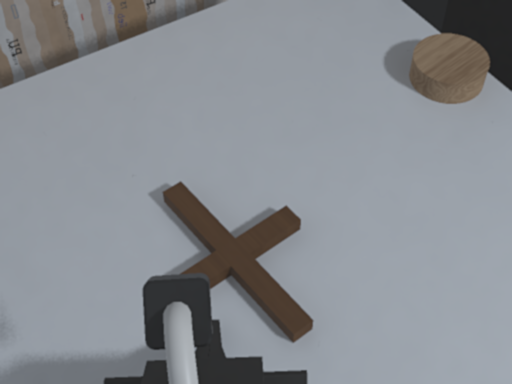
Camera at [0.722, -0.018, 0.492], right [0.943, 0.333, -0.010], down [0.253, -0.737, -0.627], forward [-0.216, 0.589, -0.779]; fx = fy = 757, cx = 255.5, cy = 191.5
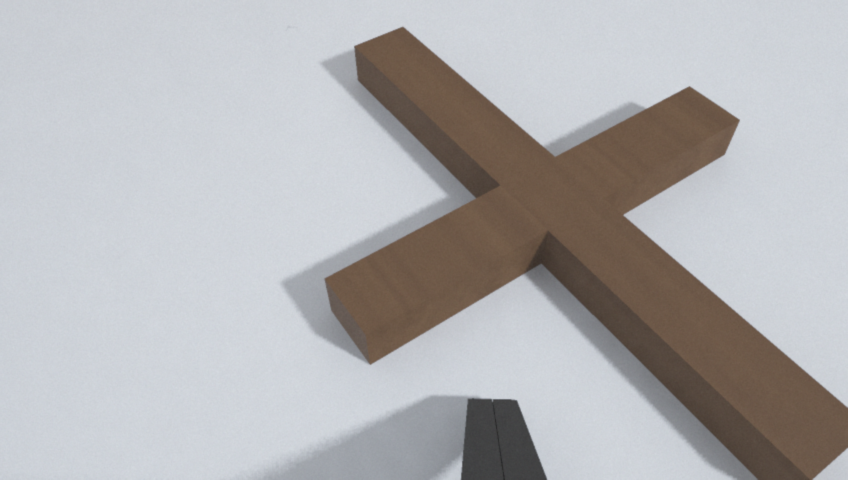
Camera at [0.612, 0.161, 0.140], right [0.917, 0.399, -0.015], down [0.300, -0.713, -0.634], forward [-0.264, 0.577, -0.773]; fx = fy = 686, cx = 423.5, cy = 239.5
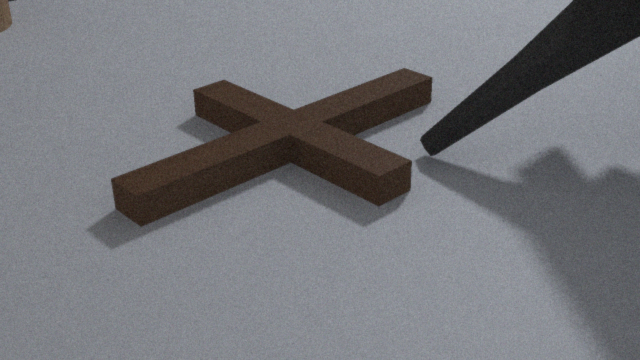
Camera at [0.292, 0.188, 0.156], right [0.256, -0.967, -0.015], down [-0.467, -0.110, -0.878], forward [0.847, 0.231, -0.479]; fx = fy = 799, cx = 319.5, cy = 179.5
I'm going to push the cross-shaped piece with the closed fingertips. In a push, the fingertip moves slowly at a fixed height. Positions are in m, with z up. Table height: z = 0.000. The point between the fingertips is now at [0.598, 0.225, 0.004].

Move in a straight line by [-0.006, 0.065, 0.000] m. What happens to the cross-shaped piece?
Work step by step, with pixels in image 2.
The push goes from [491, 408] to [553, 193].
In image 2, it goes mostly up.
The center of mass is at [548, 209]. Projected to the push's height, it's at [547, 214].
The push's line passes through the center of mass.
Pushing up, through the center of mass, slides it with almost no turn.
Answer: It slides along with almost no turn.
